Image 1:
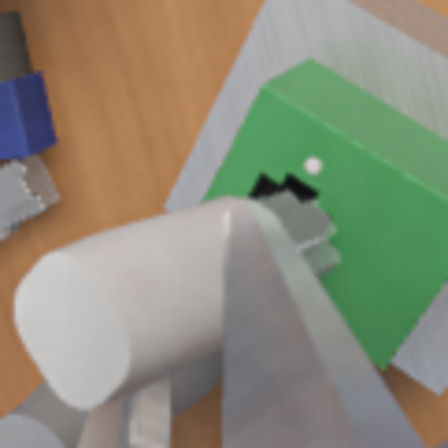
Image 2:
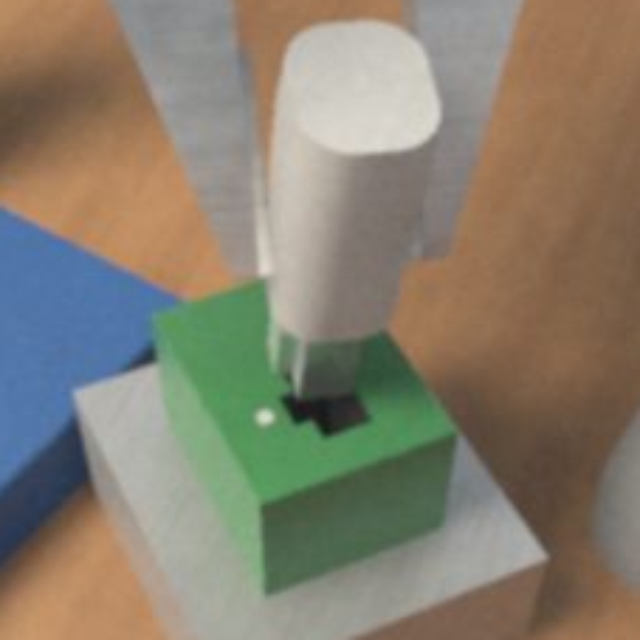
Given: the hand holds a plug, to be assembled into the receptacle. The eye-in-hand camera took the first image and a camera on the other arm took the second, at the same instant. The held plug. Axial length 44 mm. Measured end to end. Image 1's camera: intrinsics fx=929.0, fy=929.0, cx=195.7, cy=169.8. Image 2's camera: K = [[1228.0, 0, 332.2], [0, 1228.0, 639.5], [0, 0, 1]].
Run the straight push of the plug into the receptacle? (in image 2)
Not yet. Tilt the plug's rear end 5 degrees to the left and 12 degrees away from the viewer, pivoting on its tip. Twist it 14 degrees anticlockwise, as seen from its rear end. Move the plug 1.6 mm to the right and 3.6 mm toward the viewer. Then push it straight in.
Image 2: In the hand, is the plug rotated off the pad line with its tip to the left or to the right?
left
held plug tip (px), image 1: (301, 238)
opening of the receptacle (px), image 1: (285, 213)
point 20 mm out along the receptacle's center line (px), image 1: (228, 267)
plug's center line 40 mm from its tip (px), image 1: (99, 319)
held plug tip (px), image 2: (315, 356)
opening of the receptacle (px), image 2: (327, 396)
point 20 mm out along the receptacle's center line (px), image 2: (330, 271)
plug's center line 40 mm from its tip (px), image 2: (356, 120)
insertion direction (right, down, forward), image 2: [-0.02, 0.52, 0.85]
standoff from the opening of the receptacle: 3.2 mm
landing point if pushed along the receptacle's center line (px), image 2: (315, 375)
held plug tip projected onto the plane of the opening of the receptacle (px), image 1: (309, 230)
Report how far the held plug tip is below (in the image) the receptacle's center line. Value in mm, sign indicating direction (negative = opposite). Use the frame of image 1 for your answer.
1.9
